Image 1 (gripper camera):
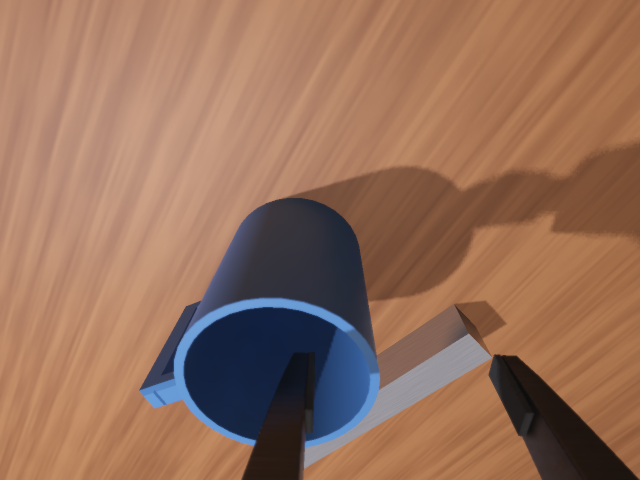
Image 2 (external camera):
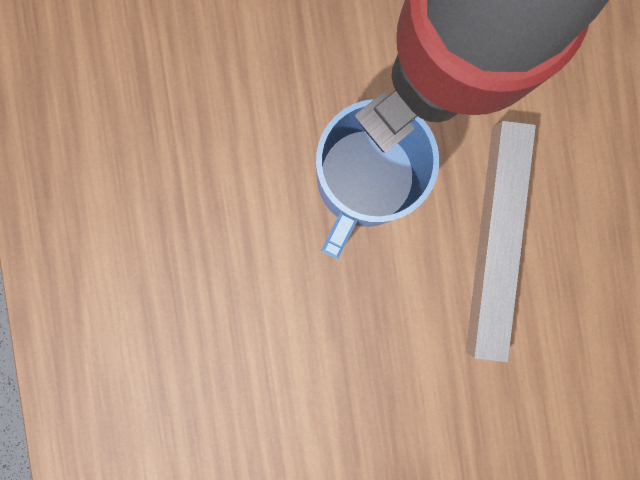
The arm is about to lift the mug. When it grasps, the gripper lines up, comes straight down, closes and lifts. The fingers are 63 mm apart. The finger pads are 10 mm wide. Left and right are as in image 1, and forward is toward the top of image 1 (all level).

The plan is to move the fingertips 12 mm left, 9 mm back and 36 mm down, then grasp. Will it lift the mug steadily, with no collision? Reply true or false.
true

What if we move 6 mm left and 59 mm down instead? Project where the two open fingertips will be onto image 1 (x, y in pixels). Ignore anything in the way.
(307, 275) and (433, 276)

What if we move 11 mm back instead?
(315, 384) and (484, 386)
